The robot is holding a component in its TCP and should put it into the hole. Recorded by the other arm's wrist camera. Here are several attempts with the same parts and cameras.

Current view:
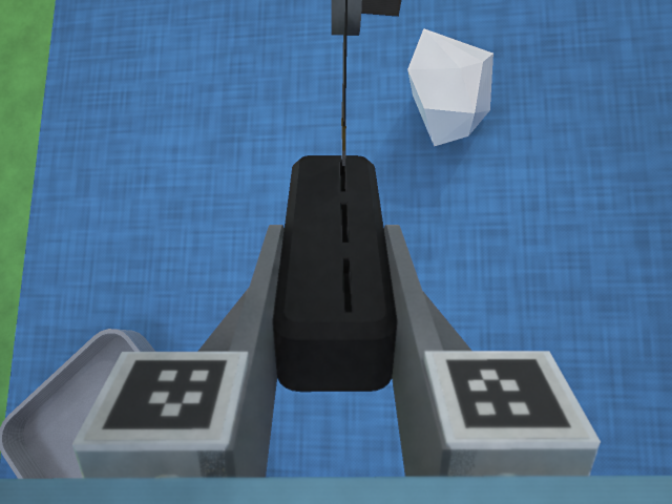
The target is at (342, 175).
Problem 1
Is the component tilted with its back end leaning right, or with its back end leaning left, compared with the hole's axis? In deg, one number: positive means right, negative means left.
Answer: 0
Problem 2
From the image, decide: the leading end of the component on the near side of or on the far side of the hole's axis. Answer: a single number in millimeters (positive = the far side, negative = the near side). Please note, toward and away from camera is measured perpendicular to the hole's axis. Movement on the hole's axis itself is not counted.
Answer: 0.0
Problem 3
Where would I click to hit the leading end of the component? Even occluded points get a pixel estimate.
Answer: (343, 151)

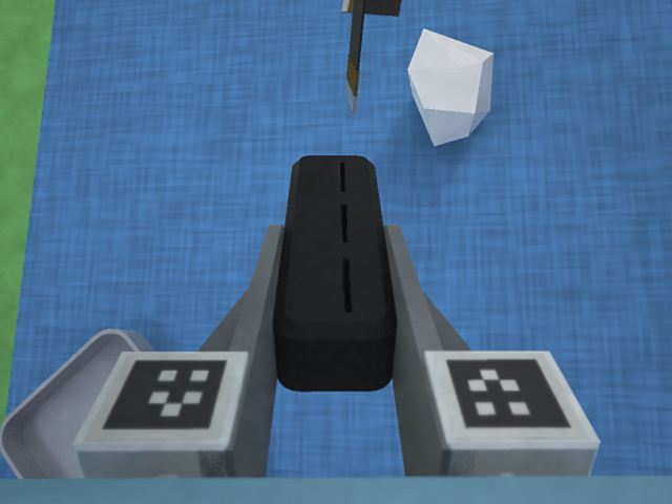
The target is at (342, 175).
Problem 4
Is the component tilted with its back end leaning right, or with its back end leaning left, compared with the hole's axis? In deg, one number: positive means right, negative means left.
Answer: 4
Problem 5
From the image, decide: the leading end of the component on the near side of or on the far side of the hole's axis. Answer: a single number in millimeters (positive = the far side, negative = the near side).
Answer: 5.9
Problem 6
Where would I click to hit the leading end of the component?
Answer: (349, 103)

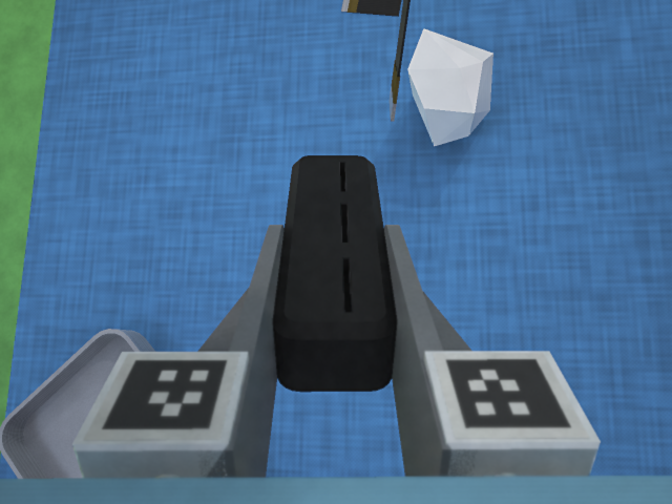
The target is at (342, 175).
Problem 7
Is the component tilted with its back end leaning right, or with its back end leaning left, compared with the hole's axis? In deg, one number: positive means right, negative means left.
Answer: 4
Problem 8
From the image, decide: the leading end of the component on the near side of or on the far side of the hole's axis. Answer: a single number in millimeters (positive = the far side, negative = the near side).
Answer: -0.1
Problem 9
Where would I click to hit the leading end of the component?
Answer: (391, 110)

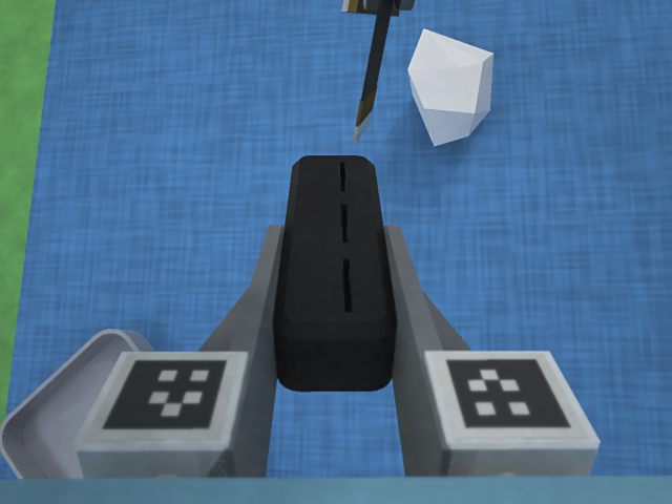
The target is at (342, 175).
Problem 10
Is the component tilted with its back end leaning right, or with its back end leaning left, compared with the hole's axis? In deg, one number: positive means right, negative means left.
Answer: 9
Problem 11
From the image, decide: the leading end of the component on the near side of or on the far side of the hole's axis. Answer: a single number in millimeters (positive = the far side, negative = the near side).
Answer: -1.8
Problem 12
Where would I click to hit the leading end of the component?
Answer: (361, 133)

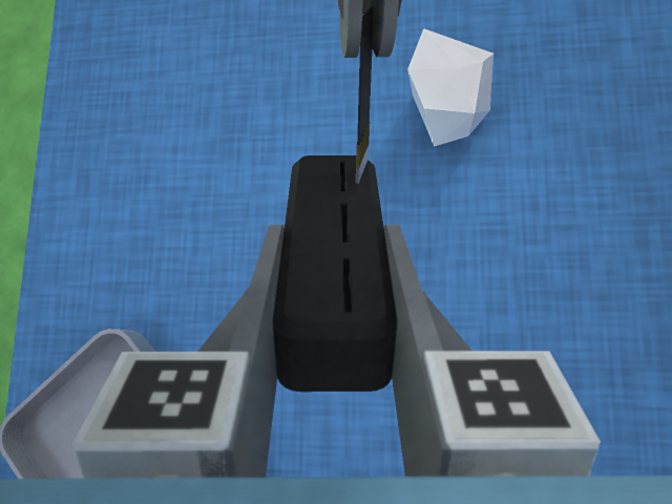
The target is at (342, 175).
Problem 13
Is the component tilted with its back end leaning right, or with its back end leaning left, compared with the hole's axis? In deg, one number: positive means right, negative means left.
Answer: 0
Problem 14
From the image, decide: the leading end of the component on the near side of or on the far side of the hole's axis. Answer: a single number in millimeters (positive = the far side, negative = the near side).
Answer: -0.6
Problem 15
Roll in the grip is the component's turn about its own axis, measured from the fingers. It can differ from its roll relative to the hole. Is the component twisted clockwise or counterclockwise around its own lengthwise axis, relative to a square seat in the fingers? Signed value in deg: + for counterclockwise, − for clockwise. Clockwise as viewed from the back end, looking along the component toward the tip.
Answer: -16
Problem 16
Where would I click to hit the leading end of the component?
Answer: (362, 169)

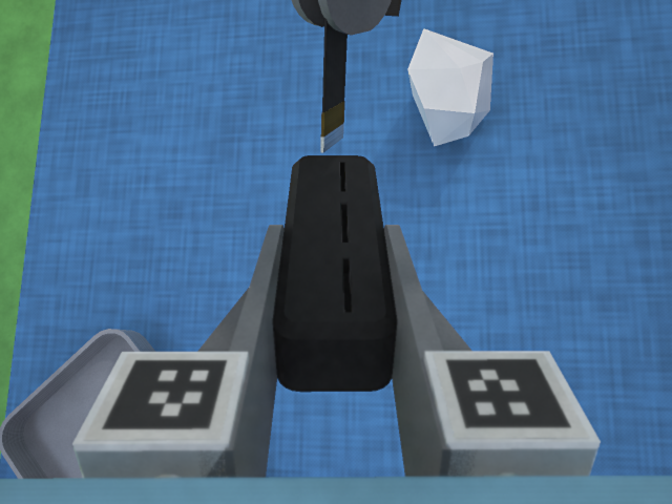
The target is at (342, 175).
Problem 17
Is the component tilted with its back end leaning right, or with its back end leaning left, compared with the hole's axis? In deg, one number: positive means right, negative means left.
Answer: 2
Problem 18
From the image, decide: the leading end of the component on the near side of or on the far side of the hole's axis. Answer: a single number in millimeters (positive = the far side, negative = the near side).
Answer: 5.9
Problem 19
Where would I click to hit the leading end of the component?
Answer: (332, 144)

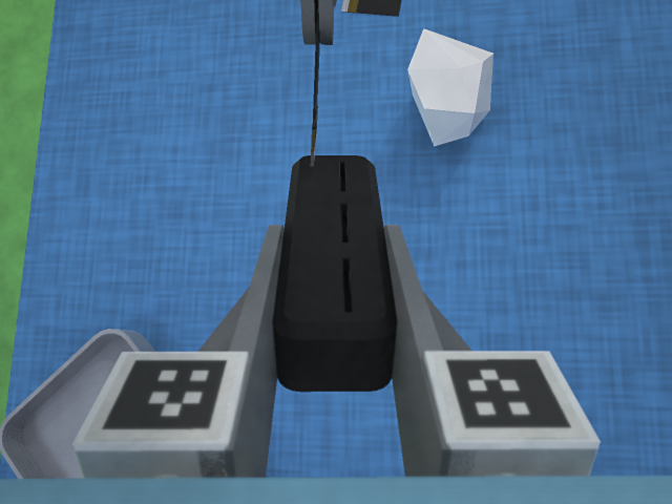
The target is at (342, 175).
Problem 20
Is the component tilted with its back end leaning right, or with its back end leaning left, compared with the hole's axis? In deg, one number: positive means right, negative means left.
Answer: 3
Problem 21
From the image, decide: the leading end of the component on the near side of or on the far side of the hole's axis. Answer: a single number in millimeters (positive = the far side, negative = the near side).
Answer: 7.5
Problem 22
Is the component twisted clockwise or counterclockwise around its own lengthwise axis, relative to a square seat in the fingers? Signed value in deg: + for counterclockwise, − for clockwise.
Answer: 0
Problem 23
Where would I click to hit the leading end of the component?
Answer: (313, 153)

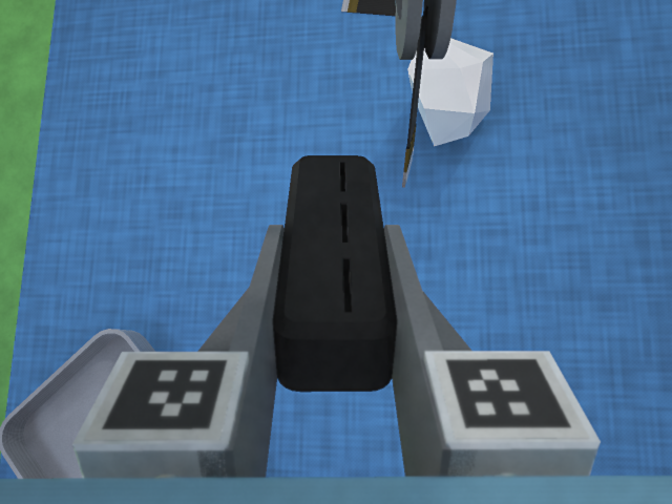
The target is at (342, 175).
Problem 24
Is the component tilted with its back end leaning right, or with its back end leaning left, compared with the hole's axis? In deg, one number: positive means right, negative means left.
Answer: 1
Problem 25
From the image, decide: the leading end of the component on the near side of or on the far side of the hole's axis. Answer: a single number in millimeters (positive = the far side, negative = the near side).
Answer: -1.7
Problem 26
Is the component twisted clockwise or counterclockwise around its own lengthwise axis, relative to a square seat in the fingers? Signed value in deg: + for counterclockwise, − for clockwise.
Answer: -13
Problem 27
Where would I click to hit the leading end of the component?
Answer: (407, 172)
